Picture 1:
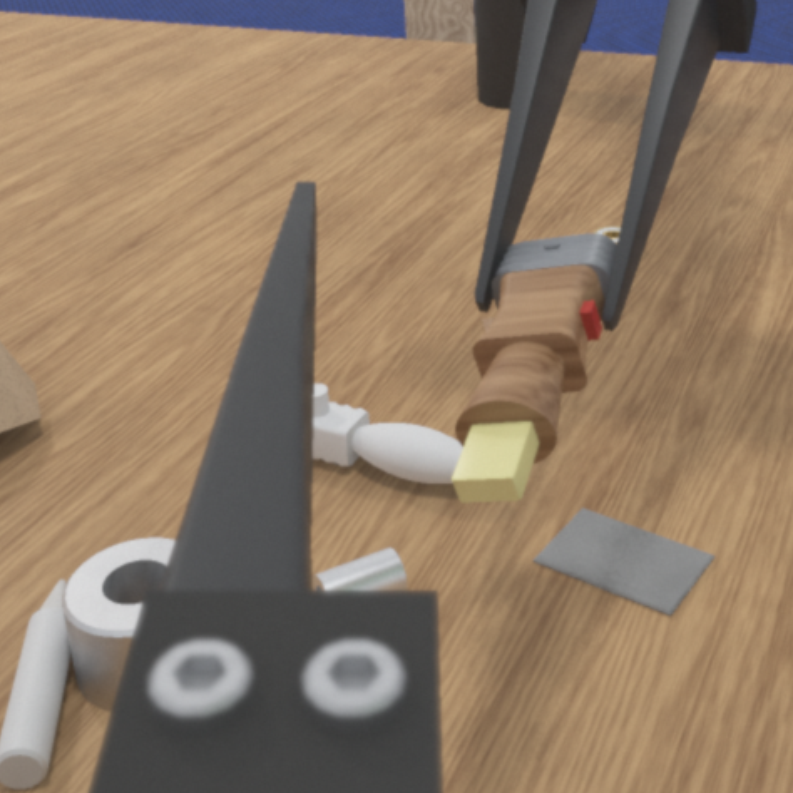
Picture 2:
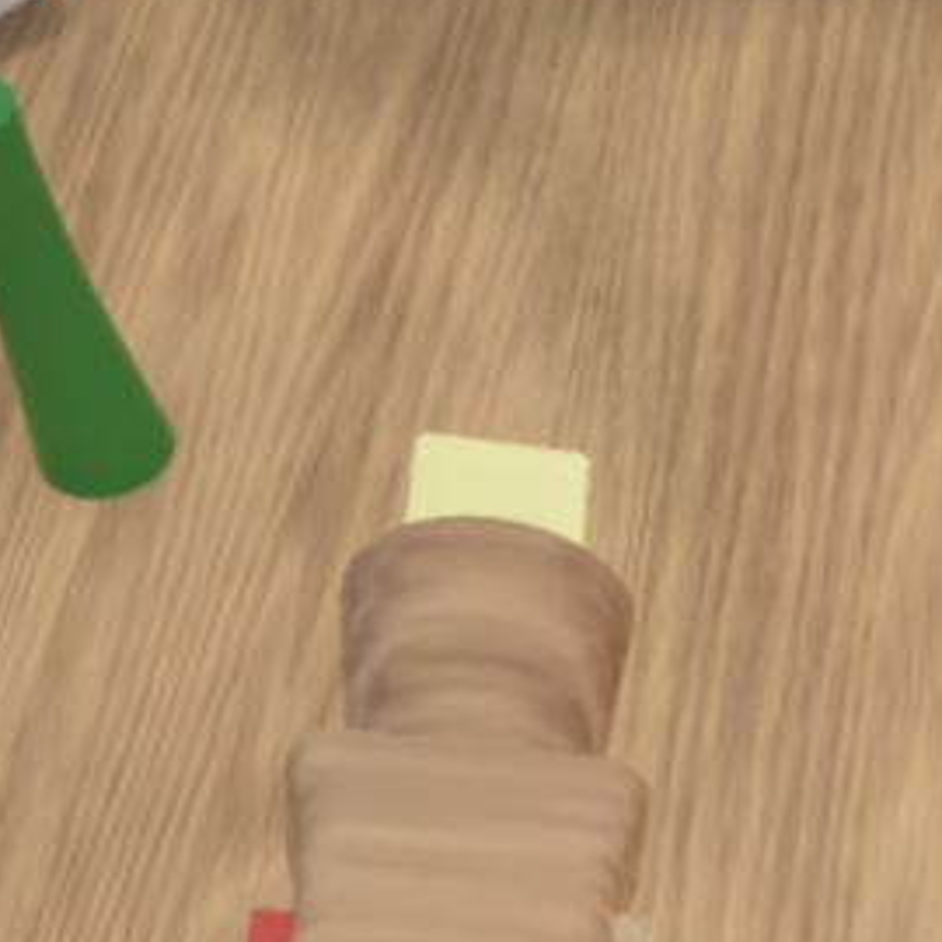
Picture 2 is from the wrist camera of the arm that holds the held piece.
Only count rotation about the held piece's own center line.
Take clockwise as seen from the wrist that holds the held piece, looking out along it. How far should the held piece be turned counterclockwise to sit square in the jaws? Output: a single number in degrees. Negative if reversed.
13
